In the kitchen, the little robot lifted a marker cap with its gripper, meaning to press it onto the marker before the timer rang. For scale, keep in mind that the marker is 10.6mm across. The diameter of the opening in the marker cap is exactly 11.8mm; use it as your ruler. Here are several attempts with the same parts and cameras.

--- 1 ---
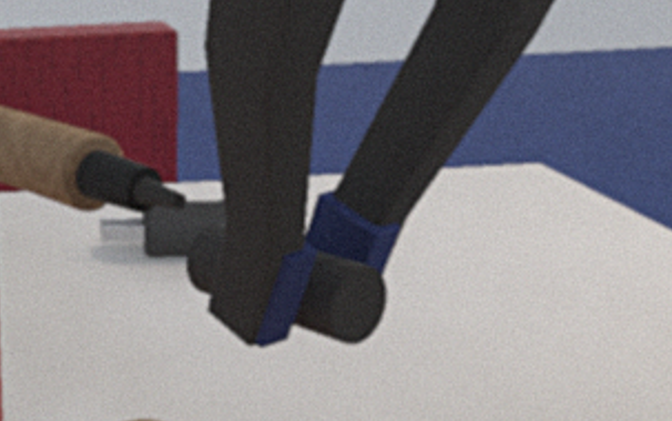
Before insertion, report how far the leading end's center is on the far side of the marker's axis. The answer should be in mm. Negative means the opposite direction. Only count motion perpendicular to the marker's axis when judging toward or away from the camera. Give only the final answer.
10.8
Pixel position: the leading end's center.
x=212, y=258

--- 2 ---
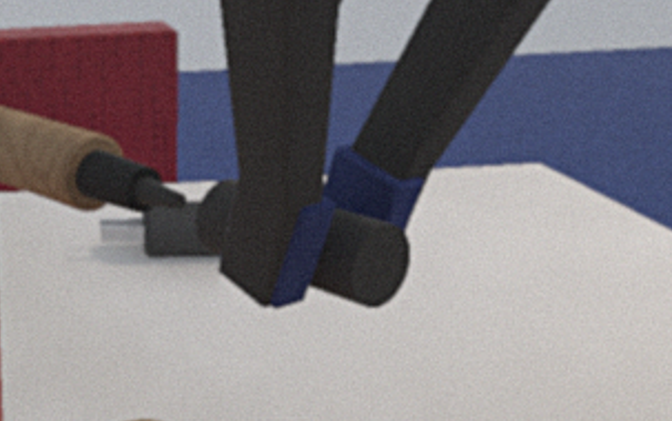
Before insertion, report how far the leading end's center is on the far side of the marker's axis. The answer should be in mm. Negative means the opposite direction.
0.0
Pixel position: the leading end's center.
x=222, y=215

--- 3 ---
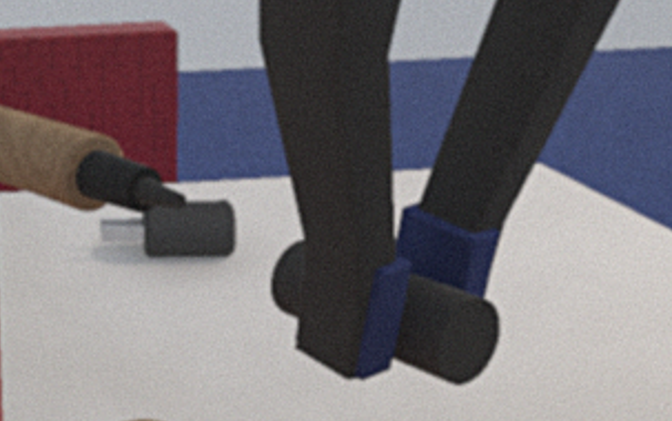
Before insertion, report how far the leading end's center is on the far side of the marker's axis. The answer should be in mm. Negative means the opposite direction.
5.8
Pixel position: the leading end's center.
x=299, y=276

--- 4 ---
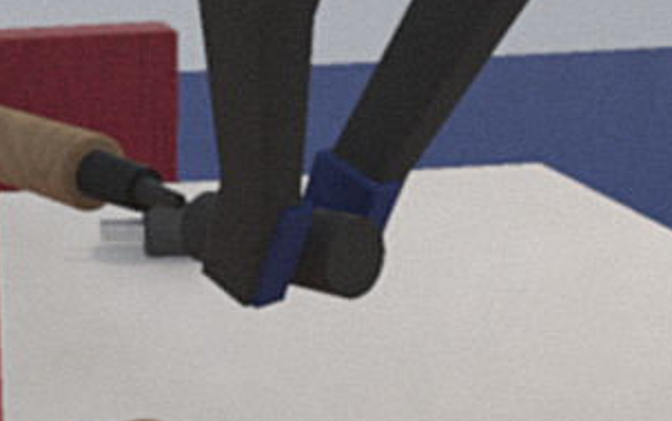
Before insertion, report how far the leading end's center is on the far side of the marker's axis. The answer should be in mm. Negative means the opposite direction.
3.1
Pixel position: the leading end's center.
x=207, y=226
